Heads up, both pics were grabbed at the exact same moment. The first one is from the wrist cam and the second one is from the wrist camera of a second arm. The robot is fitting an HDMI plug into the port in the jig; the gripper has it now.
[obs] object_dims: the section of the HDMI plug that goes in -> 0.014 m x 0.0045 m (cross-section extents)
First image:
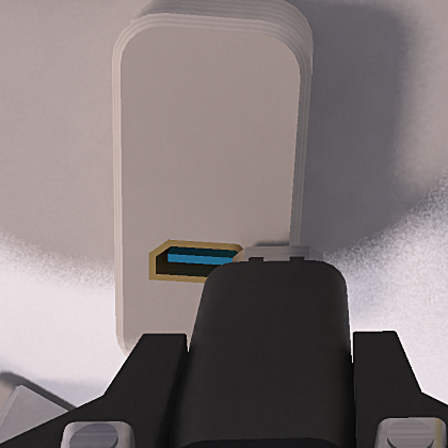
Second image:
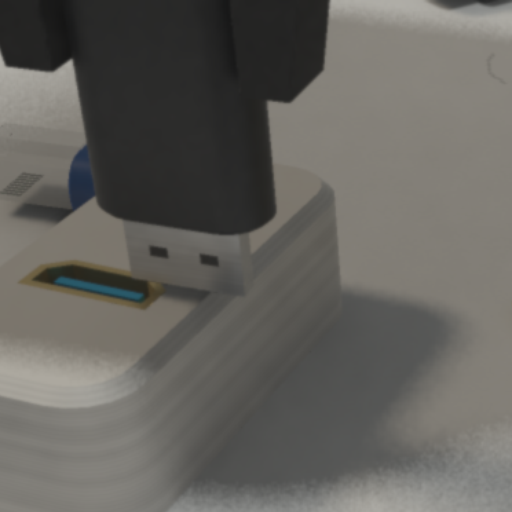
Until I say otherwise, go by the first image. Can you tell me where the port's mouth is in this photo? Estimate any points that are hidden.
(202, 262)
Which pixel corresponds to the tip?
(278, 258)
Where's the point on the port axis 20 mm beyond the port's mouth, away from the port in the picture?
(182, 337)
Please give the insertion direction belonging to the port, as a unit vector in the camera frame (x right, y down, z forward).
[-0.02, -0.35, 0.94]
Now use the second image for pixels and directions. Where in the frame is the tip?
(196, 280)
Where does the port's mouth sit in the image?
(97, 282)
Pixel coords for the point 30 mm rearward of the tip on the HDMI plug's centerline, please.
(163, 25)
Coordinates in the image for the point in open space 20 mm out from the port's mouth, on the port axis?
(67, 120)
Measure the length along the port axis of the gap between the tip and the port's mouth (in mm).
1.5 mm
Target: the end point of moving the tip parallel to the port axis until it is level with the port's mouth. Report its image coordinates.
(198, 291)
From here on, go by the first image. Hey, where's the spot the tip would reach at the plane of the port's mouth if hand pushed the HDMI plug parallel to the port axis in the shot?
(278, 253)
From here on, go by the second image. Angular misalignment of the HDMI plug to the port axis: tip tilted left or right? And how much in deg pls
left, 0.5 degrees
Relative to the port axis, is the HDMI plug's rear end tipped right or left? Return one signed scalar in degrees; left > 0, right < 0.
-0.5
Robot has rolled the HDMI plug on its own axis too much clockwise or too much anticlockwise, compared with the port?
anticlockwise
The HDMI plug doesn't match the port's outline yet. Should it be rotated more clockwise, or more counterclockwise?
It should be rotated more clockwise.
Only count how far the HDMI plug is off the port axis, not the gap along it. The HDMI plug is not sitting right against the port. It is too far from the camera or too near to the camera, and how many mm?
Too near to the camera, by 4.8 mm.
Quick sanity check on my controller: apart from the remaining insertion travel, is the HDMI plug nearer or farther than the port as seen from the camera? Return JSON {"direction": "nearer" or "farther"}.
{"direction": "nearer"}
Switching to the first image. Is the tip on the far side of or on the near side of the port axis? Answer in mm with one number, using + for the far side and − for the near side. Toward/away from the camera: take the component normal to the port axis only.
-3.9
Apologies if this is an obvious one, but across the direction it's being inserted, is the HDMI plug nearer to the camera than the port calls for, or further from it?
nearer
